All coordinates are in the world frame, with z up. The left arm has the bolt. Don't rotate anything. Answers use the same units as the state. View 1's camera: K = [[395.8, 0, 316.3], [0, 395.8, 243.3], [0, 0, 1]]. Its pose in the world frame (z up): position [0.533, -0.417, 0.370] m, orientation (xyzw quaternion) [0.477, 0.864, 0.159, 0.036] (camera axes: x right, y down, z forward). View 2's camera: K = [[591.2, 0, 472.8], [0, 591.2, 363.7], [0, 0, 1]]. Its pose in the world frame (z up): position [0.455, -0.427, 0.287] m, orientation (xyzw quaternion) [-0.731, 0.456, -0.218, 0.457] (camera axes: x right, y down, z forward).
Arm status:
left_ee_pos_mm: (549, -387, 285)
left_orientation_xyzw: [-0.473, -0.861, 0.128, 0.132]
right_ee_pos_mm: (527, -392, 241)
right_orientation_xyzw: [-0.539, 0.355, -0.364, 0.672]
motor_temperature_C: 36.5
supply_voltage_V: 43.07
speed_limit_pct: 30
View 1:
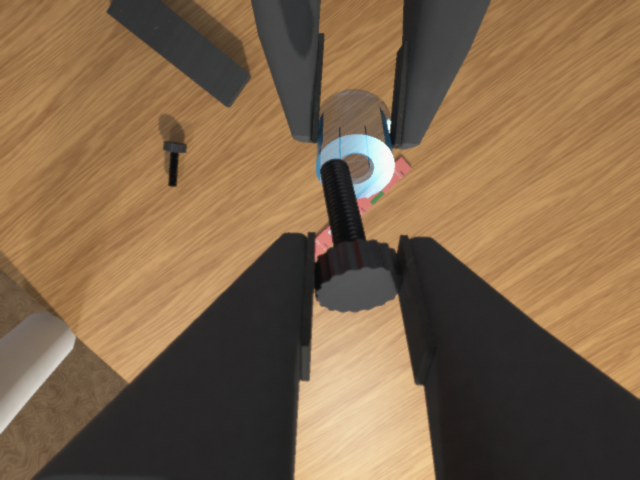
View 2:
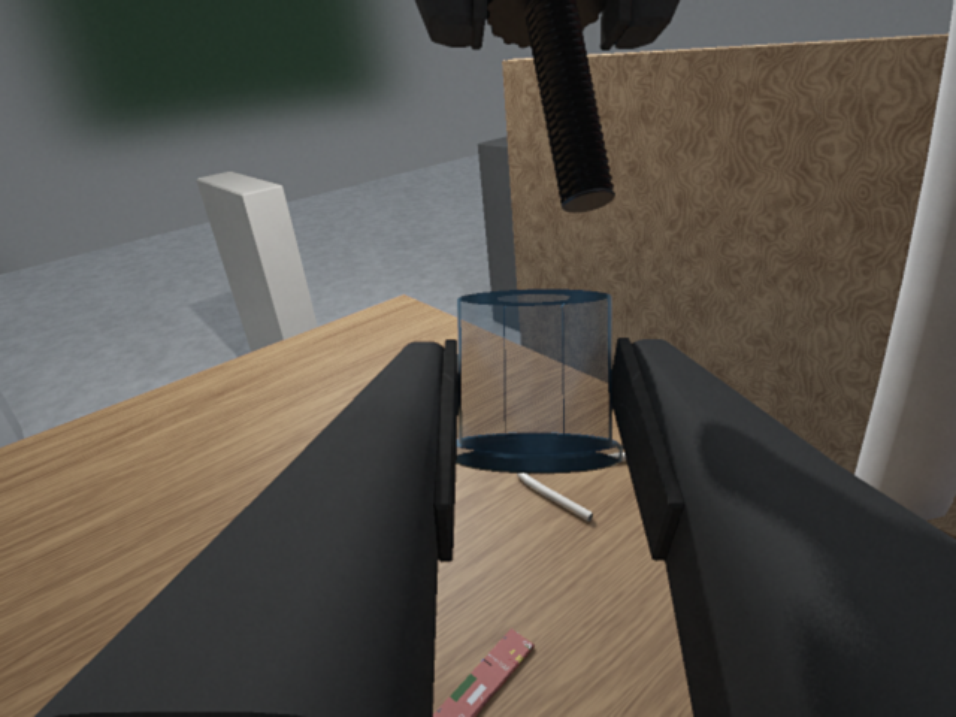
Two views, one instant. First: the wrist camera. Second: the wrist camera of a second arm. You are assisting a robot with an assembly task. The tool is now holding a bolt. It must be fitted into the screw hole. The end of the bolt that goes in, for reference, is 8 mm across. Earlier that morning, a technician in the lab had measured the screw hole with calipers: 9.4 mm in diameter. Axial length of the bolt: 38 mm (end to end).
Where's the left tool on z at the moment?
285 mm
